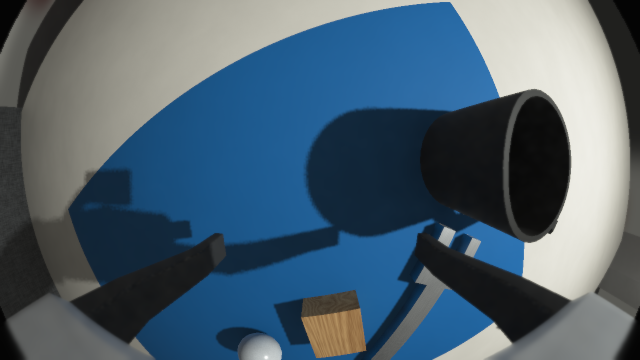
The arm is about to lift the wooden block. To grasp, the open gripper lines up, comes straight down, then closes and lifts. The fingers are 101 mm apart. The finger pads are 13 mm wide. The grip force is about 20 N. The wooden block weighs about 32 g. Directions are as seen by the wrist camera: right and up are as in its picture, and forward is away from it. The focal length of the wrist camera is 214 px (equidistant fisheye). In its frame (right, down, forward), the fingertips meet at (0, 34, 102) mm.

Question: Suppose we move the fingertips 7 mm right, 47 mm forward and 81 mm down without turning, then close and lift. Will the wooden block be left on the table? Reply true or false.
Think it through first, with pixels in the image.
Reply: Open fingertips: (268, 317) and (388, 315)
Their height above the table: 6 mm
Way in: clear.
The fingers overlap it by 17 mm from their tips.
Width at the pads: 44 mm
Once gripped, the pads press on it about 10° from head-on.
Weight: about 32 g
Center of mass: (335, 326), 2 mm horizontally from the middle of where it's gripped
The pads can hold that.
Answer: false
